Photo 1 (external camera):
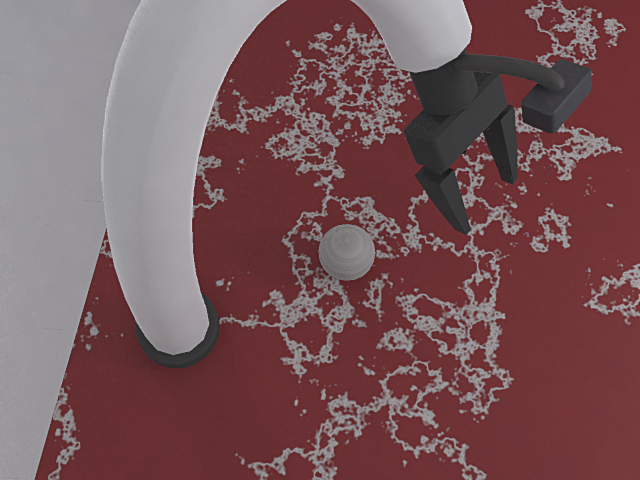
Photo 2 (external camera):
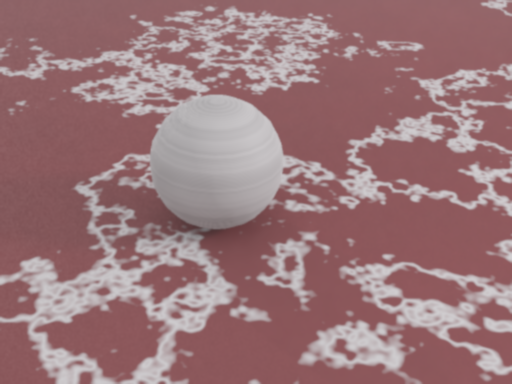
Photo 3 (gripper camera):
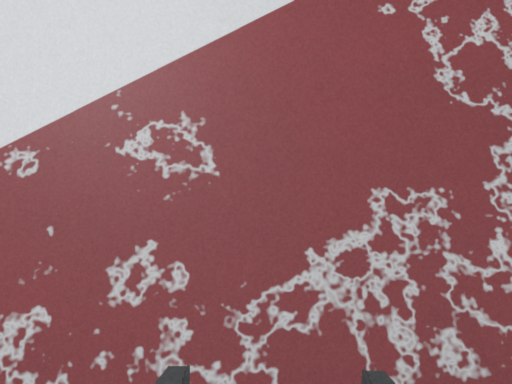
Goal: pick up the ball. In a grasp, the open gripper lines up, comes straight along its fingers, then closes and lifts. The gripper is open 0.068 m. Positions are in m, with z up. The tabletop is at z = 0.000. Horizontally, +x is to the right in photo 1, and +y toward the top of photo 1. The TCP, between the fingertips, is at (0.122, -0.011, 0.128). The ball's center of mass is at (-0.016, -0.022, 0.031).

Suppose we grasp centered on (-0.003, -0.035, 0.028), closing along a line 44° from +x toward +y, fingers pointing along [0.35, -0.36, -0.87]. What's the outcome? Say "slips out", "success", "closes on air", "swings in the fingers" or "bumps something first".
success
